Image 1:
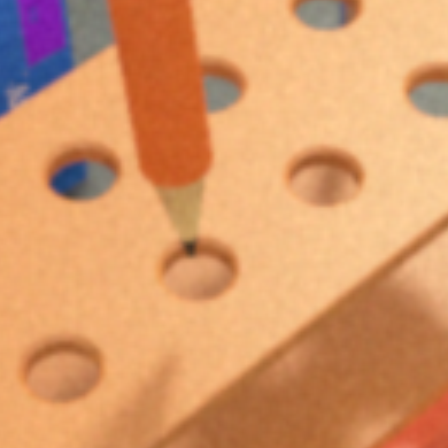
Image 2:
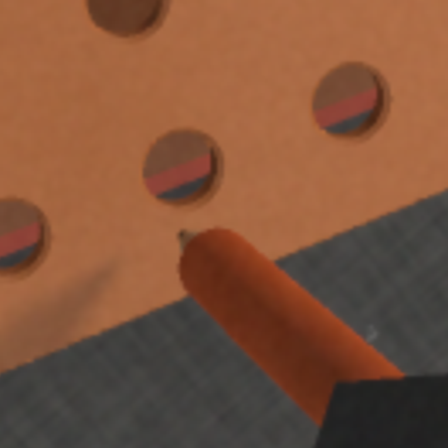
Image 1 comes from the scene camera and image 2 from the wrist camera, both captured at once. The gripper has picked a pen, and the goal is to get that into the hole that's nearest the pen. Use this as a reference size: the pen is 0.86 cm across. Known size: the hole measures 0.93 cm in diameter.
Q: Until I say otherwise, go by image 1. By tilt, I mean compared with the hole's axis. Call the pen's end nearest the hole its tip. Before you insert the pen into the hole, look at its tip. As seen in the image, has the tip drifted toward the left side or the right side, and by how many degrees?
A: The right side, 3.9 degrees
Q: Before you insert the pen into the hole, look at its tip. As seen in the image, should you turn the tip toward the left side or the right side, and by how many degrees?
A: The left side, 3.9 degrees
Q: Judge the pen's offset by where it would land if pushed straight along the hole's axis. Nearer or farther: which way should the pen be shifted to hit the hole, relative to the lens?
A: Farther
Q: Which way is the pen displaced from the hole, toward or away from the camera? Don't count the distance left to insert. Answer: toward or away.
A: toward
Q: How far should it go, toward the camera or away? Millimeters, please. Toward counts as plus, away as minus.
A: -5 mm
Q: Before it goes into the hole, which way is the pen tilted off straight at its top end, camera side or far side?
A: Far side
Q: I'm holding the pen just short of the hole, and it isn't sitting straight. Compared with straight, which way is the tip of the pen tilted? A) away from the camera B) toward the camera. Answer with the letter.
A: B
